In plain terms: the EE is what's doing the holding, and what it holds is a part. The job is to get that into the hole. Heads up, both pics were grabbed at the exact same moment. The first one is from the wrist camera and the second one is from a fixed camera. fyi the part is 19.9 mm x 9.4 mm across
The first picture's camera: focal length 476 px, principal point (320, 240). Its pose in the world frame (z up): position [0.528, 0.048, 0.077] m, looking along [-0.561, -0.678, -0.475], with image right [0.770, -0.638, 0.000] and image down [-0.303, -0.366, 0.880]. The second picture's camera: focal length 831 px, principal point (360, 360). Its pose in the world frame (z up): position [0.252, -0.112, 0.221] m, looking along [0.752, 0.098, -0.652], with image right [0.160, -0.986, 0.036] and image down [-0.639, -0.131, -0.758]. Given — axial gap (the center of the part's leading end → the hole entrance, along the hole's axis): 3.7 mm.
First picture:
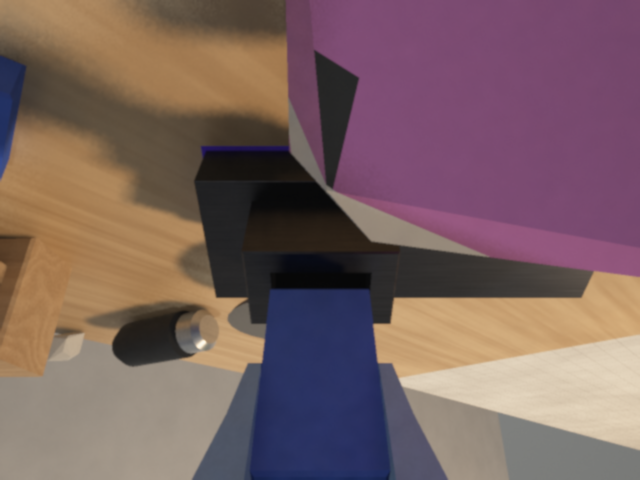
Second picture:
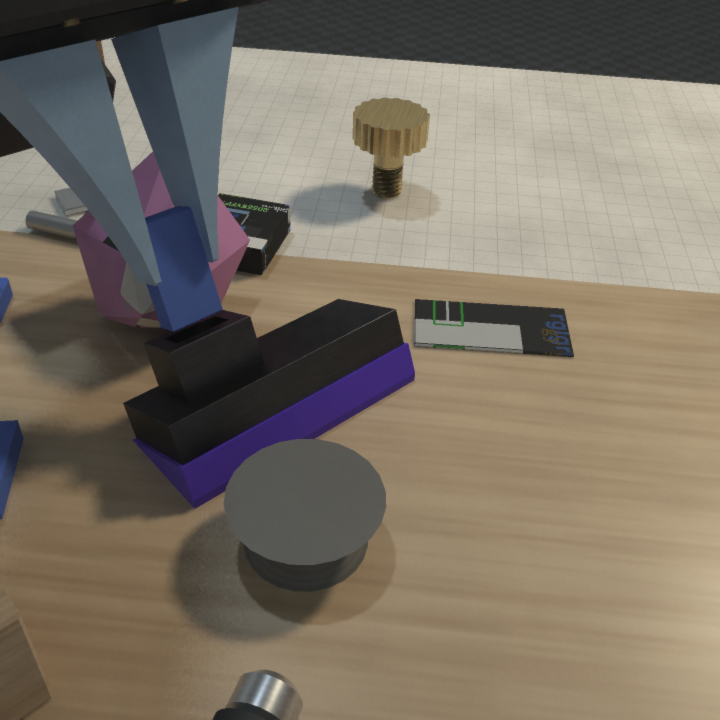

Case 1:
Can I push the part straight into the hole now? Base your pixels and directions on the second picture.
Yes. It's lined up and straight, so push it straight in.

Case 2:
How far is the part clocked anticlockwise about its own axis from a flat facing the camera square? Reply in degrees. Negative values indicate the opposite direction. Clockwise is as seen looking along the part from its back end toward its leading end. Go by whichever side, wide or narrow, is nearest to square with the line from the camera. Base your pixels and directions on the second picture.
+23
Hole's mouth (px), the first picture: (320, 291)
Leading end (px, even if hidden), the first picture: (319, 303)
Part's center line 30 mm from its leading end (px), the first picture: (320, 440)
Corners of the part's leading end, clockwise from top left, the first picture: (273, 289), (365, 289), (363, 317), (276, 317)
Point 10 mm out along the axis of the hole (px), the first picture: (320, 326)
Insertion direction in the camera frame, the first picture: [0.00, -0.62, 0.79]
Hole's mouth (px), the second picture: (196, 329)
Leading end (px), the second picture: (192, 319)
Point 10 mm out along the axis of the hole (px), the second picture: (187, 302)
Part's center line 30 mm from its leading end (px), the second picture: (165, 237)
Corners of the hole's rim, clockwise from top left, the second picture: (163, 339), (214, 315), (229, 319), (177, 343)
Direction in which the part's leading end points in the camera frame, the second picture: [0.23, 0.90, 0.37]
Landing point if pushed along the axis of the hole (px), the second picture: (196, 329)
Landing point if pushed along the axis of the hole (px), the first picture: (319, 291)
